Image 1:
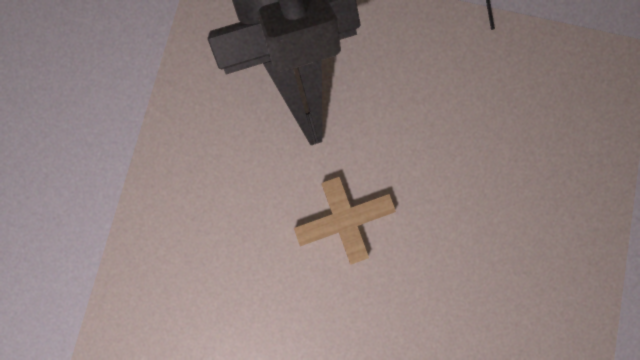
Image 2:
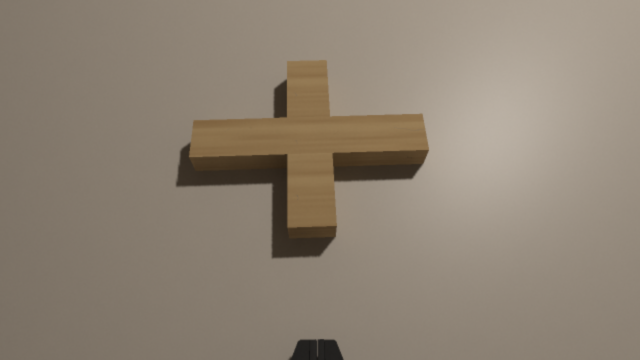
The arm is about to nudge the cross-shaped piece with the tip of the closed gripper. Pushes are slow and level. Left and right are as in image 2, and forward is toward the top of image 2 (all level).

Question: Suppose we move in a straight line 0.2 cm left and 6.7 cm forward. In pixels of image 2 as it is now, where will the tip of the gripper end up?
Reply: (311, 171)

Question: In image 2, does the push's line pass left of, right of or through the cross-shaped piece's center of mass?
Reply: Through it

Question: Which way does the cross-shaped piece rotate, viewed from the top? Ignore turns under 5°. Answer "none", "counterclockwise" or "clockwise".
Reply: none
